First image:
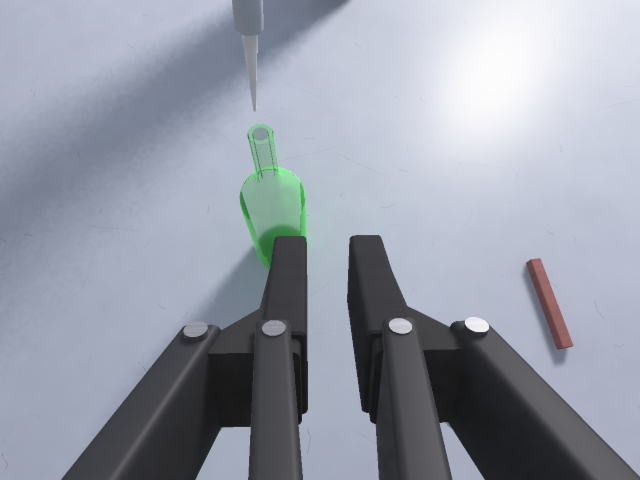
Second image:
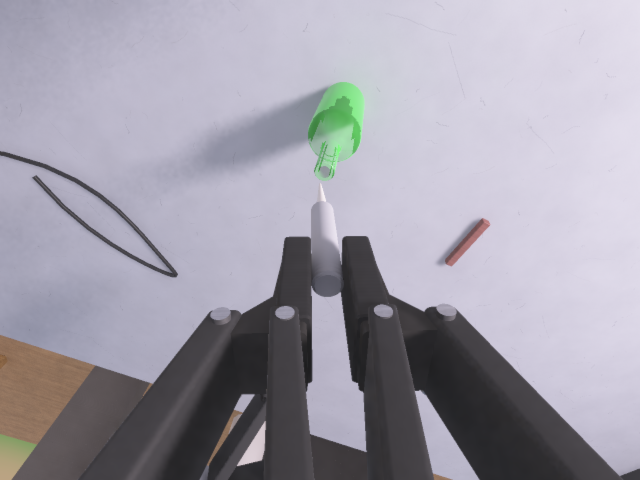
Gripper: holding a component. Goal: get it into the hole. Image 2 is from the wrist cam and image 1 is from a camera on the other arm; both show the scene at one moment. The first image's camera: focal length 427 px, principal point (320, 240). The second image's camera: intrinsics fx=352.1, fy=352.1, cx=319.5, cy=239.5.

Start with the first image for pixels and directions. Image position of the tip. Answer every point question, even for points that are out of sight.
(254, 110)
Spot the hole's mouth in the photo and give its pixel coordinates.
(260, 134)
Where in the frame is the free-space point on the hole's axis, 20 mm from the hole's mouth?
(254, 105)
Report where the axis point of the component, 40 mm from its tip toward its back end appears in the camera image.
(248, 21)
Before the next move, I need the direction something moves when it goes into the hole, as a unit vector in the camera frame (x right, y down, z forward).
[-0.01, 0.39, 0.92]
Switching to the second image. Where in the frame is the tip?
(320, 184)
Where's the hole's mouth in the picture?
(324, 172)
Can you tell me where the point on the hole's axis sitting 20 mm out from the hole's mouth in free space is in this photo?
(319, 187)
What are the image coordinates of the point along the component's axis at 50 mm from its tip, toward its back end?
(323, 222)
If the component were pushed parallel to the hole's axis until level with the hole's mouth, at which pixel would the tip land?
(323, 171)
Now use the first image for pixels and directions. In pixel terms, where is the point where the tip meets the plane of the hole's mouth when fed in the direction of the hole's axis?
(259, 133)
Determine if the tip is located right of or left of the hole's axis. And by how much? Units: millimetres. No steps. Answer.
left, 0.5 mm
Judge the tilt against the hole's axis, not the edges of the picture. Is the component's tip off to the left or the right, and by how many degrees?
The left, 5.8°
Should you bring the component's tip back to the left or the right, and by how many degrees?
The right, 5.8°
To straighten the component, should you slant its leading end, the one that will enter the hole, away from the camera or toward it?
away
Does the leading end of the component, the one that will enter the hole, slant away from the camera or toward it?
toward
